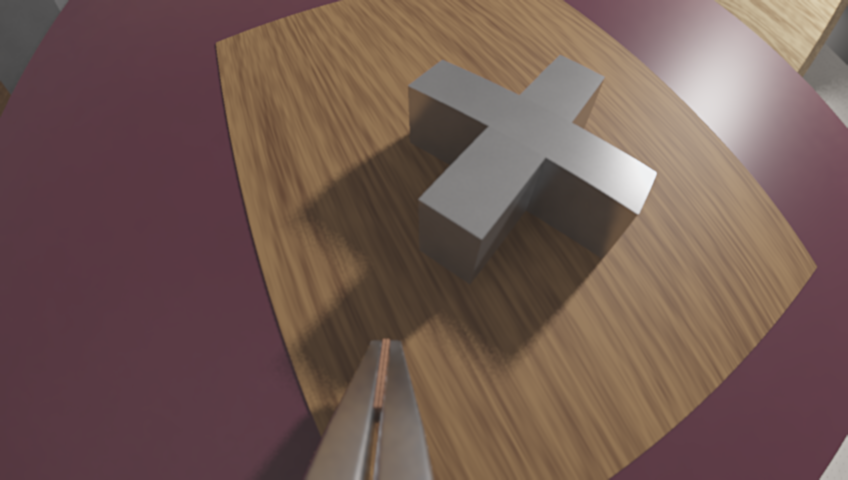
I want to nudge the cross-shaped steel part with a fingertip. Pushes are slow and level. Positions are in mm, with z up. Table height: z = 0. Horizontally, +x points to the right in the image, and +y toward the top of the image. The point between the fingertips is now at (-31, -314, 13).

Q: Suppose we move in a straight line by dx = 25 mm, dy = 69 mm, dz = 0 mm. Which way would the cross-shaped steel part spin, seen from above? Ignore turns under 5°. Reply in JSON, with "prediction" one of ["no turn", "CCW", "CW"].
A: {"prediction": "CW"}
